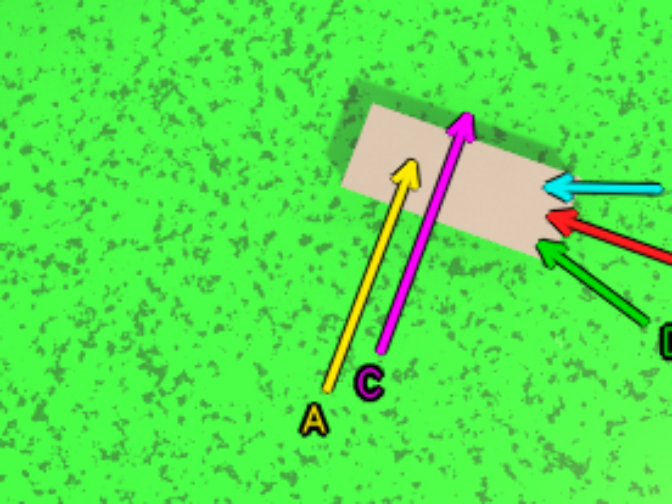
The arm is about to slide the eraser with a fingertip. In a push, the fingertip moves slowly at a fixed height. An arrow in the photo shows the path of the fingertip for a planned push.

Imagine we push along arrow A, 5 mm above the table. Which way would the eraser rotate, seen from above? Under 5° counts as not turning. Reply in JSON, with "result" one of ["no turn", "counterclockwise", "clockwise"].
{"result": "clockwise"}

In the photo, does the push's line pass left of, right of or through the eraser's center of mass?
Left of it

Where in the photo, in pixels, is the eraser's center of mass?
[463, 184]
